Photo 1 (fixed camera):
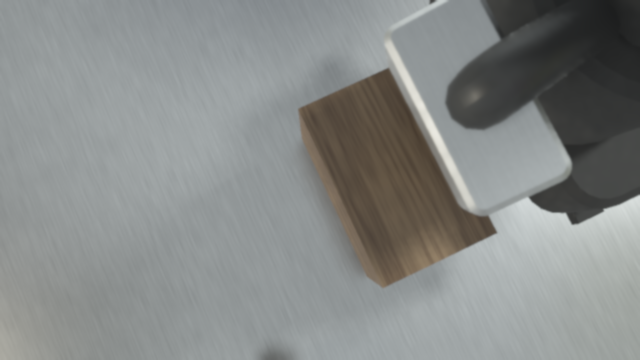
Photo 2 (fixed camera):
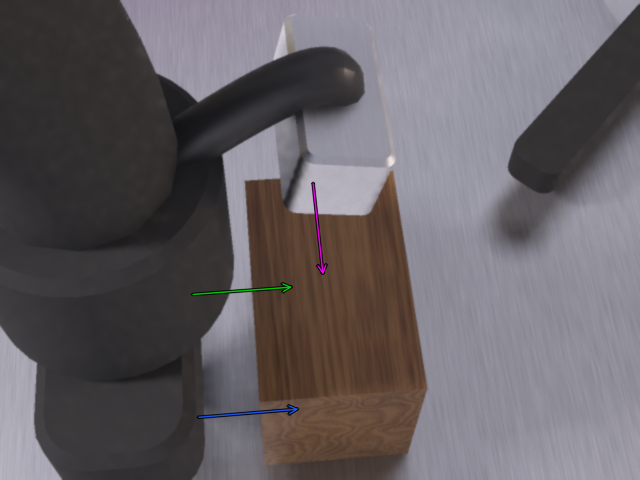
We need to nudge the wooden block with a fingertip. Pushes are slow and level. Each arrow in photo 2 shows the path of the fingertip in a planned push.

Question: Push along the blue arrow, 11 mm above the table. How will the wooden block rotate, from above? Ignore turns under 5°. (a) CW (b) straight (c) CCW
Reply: c
